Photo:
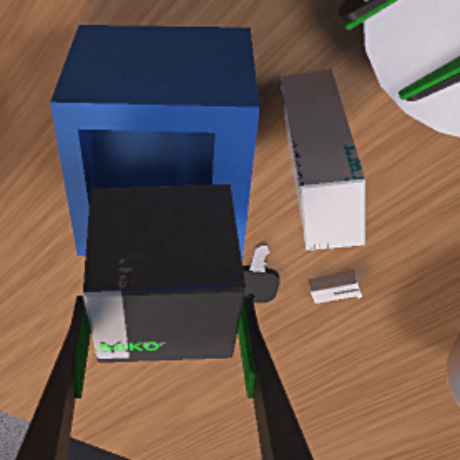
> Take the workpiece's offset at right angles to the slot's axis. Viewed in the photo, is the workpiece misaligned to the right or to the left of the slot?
Right
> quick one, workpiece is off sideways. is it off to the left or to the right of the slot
to the right
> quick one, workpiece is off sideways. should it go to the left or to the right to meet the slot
to the left
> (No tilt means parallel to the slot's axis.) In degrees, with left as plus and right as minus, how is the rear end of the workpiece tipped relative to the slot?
-6°
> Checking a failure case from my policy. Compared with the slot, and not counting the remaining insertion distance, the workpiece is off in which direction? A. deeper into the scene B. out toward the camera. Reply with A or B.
A
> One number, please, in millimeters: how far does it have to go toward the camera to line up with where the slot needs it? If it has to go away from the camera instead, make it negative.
+7.1 mm
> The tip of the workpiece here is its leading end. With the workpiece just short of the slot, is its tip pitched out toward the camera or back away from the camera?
Out toward the camera
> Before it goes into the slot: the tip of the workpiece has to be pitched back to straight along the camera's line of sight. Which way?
Away from the lens
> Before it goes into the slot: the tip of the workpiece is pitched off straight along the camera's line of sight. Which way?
Toward the lens
